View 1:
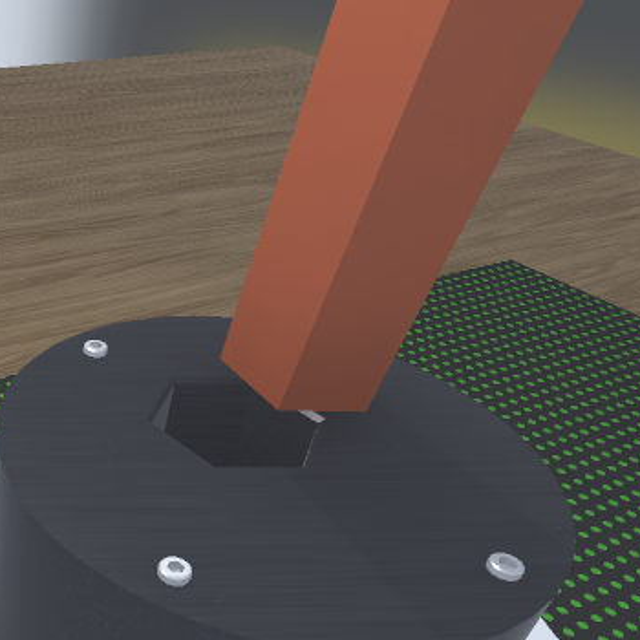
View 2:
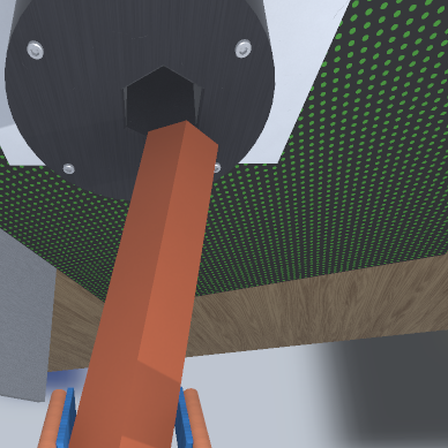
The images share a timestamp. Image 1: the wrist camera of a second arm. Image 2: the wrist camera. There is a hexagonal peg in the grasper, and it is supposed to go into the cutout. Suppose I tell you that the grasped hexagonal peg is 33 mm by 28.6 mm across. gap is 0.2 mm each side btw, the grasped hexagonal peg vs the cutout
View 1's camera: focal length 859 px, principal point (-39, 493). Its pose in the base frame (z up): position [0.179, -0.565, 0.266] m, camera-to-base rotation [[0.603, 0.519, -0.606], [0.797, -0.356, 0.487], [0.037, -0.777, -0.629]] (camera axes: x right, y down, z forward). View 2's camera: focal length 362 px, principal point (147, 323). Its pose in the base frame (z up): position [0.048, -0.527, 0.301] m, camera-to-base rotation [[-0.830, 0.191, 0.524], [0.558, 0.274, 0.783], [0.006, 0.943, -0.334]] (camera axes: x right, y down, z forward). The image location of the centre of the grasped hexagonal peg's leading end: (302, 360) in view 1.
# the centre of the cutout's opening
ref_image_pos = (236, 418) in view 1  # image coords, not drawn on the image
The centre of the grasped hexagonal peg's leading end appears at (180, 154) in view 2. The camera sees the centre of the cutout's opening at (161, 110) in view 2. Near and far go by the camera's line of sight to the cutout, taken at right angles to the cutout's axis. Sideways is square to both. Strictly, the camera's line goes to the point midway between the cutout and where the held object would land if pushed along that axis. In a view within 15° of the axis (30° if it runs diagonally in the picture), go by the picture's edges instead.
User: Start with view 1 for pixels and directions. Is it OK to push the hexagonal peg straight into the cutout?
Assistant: No. Swing the hexagonal peg's rear end 4° to the left and 11° away from the viewer, pivoting on its leading end. Roll it 3° anticlockwise, as seen from its rear end. Move the hexagonal peg 8.7 mm to the left and 13.6 mm toward the viewer. Then slide it straight in.
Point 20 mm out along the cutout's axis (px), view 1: (262, 327)
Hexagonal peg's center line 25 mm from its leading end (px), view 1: (348, 251)
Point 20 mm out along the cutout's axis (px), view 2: (162, 150)
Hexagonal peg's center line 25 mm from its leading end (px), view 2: (170, 201)
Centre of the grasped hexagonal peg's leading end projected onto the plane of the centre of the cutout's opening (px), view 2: (179, 139)
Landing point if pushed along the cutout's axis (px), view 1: (291, 396)
